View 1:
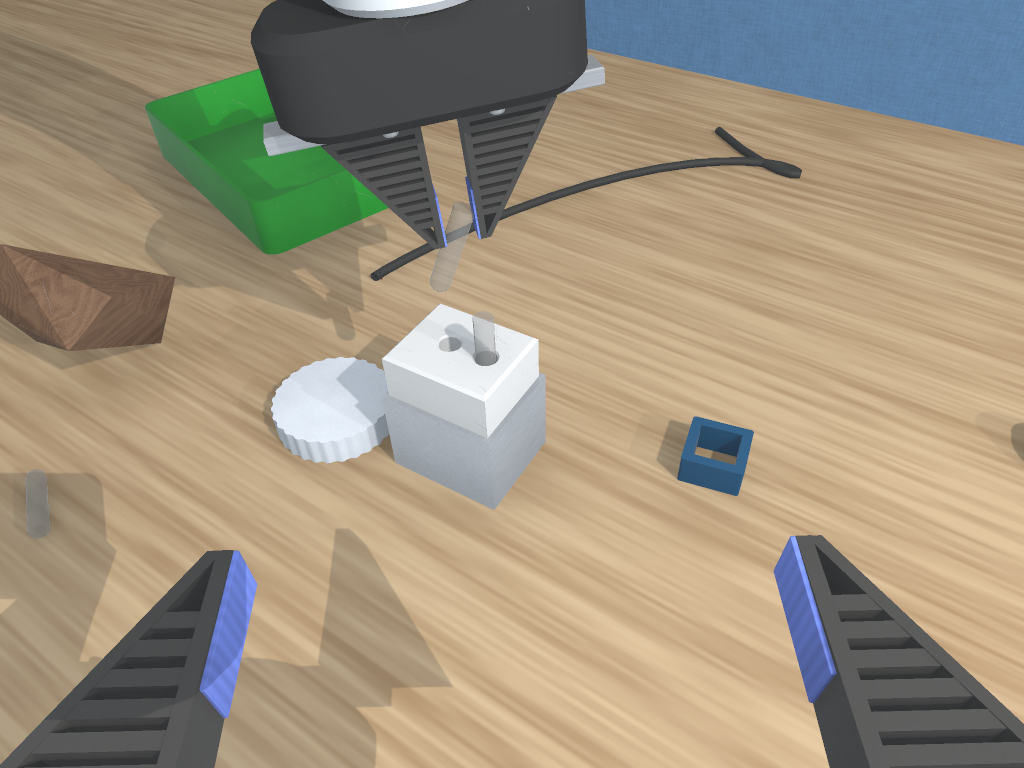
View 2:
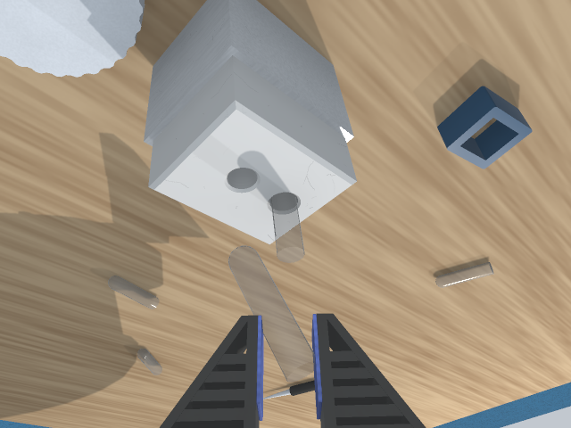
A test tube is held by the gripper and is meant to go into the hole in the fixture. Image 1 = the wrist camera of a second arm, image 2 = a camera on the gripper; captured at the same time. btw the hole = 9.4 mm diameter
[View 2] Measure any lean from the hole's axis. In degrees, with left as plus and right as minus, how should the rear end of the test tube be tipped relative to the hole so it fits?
+21°
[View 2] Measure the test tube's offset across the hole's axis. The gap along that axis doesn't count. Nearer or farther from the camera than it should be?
nearer
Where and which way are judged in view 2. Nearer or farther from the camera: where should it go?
farther
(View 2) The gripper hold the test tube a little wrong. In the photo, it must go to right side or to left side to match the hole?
Right side
